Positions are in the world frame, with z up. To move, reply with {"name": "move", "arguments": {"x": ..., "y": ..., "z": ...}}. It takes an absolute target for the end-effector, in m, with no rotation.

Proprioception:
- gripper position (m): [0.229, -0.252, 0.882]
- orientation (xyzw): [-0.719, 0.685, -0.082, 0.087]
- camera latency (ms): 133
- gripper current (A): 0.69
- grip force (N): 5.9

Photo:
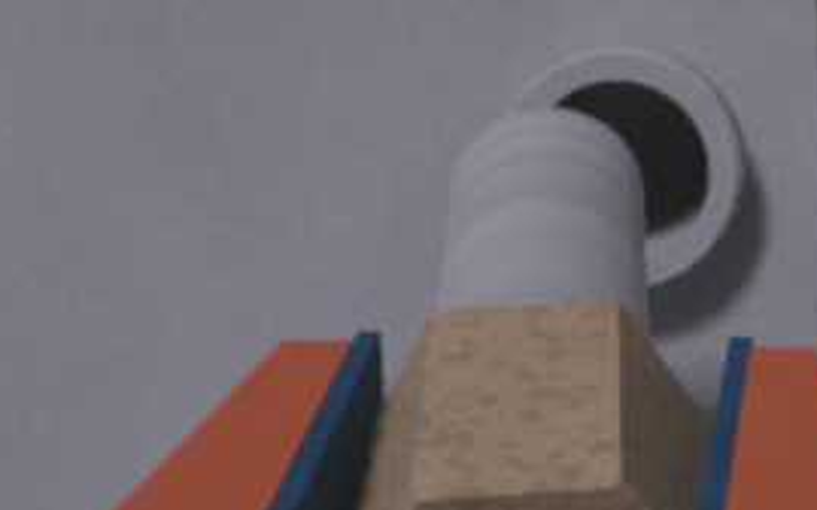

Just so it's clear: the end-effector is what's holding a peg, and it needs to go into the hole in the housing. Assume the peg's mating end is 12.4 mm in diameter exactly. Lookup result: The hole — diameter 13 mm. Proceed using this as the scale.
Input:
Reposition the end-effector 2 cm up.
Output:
{"name": "move", "arguments": {"x": 0.229, "y": -0.252, "z": 0.902}}
